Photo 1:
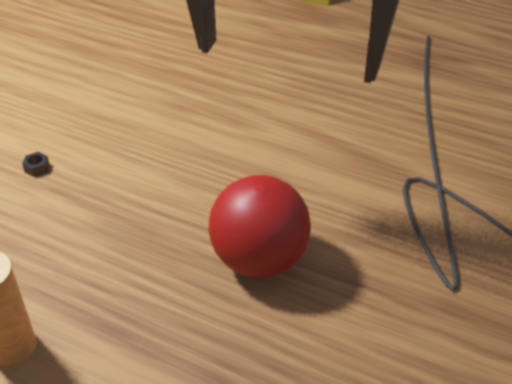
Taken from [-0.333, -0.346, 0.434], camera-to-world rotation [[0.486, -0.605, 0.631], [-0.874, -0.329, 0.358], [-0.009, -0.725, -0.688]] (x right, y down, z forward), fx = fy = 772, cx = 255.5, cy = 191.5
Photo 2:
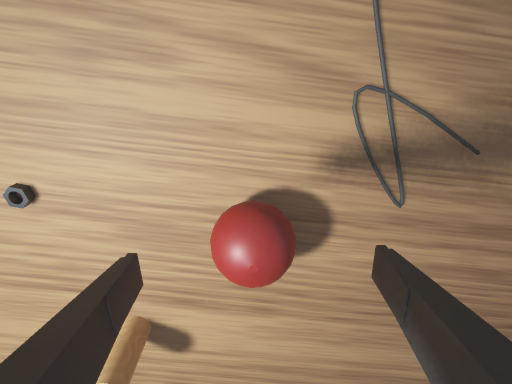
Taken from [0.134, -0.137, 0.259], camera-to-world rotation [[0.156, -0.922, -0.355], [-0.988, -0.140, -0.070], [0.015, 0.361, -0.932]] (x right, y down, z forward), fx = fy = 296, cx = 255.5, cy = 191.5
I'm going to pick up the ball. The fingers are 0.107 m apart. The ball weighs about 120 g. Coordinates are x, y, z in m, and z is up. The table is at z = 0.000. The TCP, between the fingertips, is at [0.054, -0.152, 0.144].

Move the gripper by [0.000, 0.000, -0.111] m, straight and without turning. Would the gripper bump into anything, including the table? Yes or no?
No

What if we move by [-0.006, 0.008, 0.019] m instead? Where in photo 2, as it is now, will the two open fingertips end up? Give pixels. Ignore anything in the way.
[104, 307] and [368, 298]

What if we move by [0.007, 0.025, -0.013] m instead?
[99, 234] and [317, 227]
